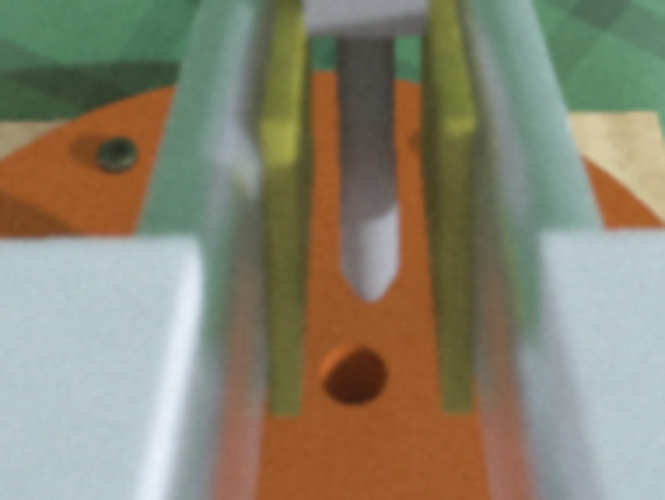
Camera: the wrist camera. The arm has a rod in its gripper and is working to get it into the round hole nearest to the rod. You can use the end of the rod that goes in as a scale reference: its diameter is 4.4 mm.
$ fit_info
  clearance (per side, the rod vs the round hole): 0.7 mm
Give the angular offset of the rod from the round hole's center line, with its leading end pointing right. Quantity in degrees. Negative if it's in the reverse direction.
0.0
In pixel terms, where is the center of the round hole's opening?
(354, 374)
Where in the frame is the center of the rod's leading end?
(369, 289)
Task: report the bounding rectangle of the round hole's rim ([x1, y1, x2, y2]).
[319, 344, 388, 406]
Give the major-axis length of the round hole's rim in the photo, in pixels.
69
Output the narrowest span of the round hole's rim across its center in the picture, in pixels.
61
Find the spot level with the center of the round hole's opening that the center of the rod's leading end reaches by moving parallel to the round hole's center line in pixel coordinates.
(370, 366)
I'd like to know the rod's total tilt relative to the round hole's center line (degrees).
0.0
